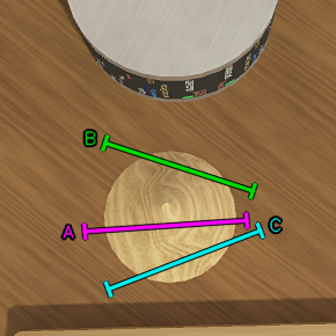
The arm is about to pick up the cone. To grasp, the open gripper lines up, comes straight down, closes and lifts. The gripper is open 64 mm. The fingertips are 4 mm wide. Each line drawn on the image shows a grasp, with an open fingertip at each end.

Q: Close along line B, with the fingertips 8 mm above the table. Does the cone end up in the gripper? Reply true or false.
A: false
